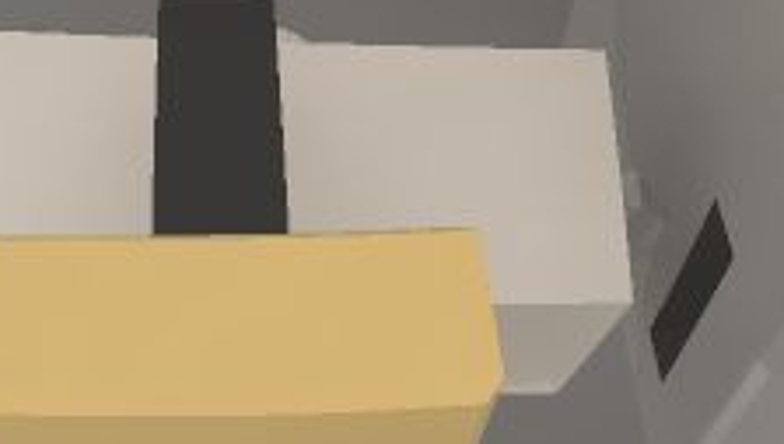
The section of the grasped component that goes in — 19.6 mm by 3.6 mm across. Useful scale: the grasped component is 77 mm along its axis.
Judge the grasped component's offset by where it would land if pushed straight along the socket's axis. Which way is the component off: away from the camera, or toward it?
away

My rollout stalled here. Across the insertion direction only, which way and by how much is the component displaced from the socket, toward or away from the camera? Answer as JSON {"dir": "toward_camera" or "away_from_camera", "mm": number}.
{"dir": "away_from_camera", "mm": 5.3}

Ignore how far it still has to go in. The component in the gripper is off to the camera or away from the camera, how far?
Away from the camera, 5.3 mm.

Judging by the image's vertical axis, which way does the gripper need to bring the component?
Down

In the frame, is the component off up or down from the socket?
up

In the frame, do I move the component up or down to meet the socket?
down

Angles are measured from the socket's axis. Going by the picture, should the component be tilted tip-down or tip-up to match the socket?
tip-up

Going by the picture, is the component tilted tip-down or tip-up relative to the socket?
tip-down

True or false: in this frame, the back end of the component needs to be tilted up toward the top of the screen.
False

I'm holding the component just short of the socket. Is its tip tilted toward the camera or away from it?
Toward the camera.

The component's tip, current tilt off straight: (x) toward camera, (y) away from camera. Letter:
x
